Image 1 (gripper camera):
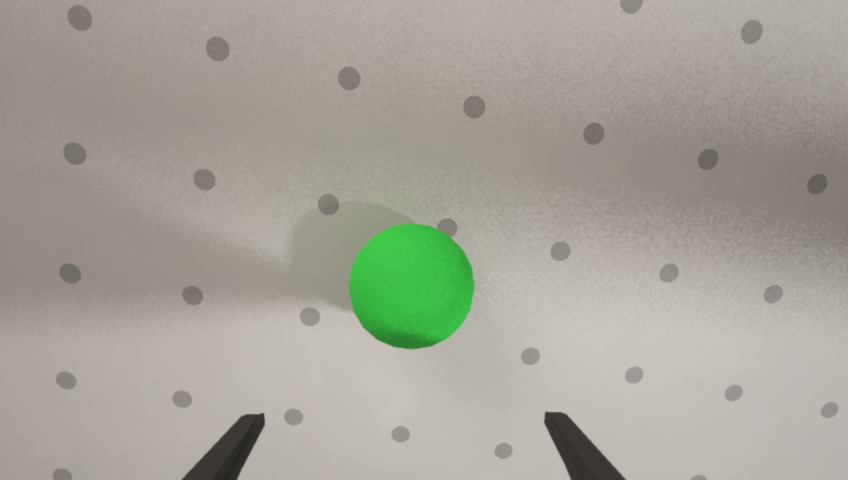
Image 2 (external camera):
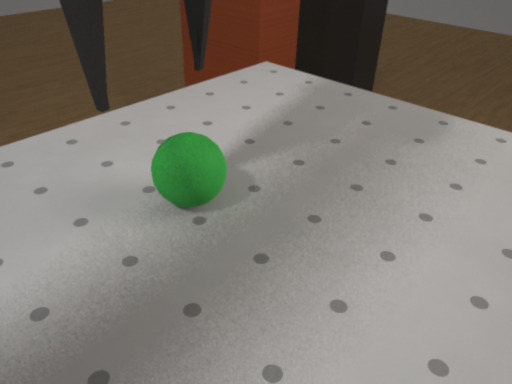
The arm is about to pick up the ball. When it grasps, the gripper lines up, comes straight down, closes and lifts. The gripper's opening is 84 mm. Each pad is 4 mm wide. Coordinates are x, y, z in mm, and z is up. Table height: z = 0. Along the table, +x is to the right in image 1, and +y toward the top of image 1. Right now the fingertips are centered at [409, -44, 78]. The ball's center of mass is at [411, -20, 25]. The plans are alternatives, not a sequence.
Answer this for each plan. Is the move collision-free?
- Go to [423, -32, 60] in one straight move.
Yes
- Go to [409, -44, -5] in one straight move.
No
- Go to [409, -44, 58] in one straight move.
Yes
